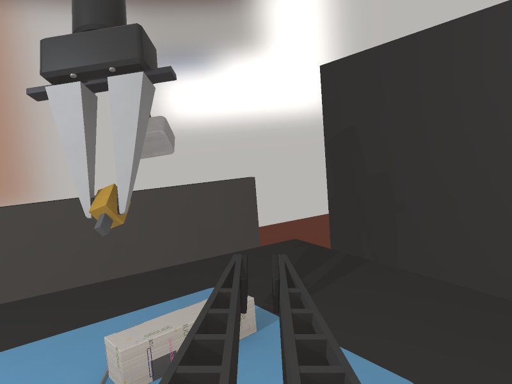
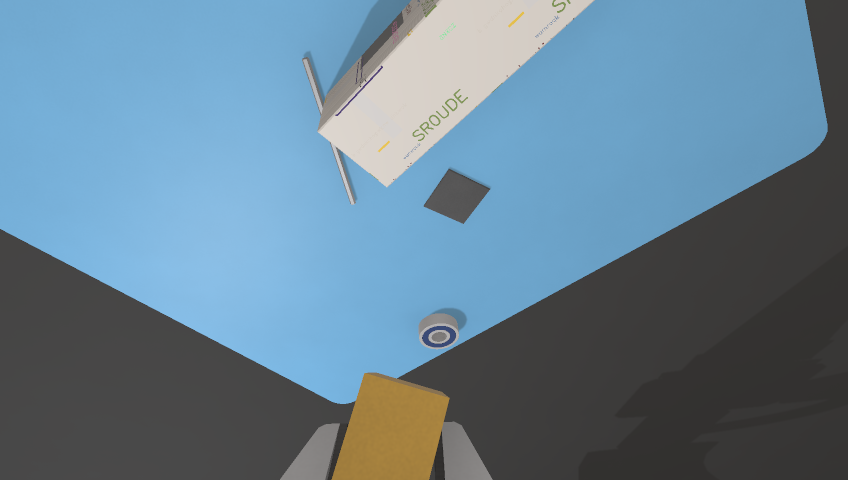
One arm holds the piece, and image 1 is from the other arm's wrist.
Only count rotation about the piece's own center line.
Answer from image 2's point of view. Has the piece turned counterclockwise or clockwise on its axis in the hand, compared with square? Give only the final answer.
Clockwise

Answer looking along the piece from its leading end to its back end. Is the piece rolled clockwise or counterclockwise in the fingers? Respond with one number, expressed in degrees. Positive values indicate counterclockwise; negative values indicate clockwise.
16.6

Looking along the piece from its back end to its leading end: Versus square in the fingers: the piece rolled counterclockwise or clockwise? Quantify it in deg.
Clockwise, 16.6 degrees

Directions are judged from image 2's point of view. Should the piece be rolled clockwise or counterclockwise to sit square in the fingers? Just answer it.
Counterclockwise
